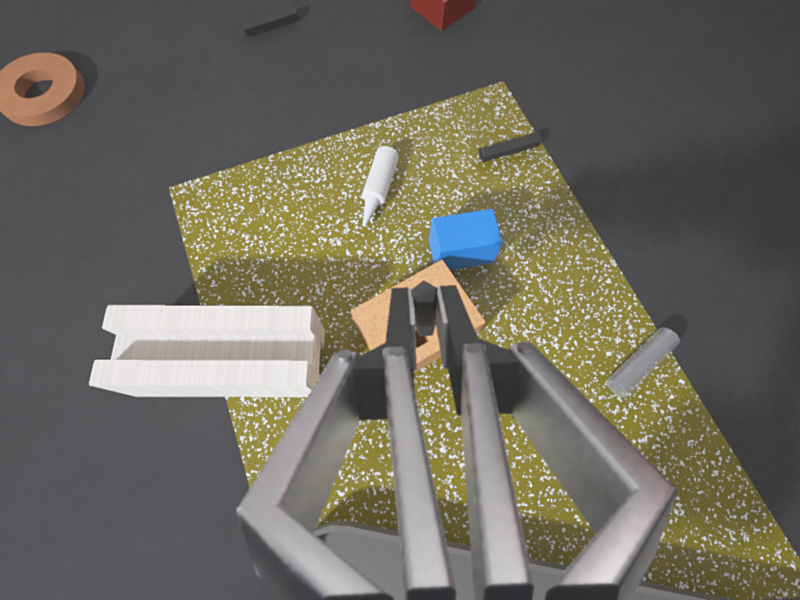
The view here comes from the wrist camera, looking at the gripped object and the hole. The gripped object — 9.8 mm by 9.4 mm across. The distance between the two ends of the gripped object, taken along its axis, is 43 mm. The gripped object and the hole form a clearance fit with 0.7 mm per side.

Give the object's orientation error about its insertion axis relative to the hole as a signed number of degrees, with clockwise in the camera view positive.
29°

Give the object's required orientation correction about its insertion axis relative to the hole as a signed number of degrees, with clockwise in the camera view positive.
-29°

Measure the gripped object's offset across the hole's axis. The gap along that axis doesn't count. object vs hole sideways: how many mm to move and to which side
1.7 mm, left

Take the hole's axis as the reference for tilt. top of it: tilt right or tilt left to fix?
right

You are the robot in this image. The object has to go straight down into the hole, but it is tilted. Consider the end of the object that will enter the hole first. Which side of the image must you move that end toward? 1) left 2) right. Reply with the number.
1

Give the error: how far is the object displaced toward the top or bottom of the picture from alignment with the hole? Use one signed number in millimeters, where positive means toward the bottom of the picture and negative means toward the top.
+4.4 mm
